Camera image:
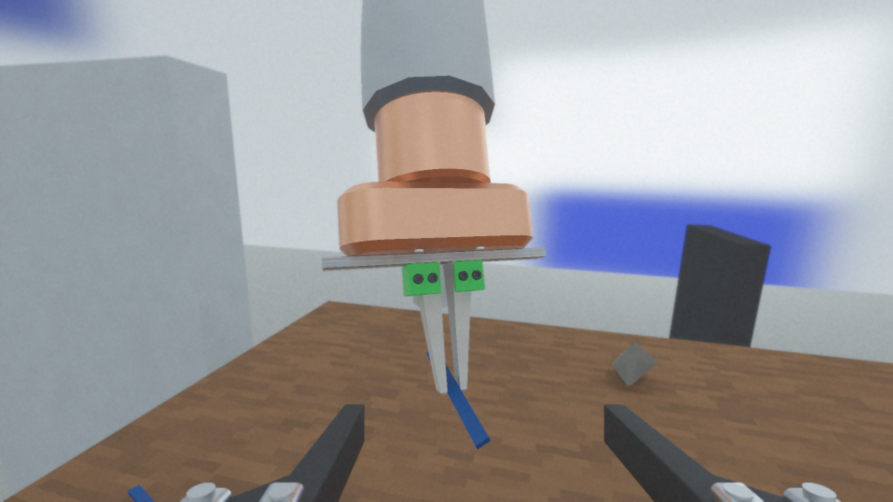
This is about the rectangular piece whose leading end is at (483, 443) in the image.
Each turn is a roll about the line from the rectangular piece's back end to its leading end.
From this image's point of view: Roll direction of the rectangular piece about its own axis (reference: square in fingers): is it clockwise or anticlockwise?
anticlockwise
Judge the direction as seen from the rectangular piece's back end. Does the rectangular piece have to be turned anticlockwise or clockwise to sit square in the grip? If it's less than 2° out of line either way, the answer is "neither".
anticlockwise
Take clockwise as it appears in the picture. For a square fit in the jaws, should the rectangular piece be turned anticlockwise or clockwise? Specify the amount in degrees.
clockwise, 27°
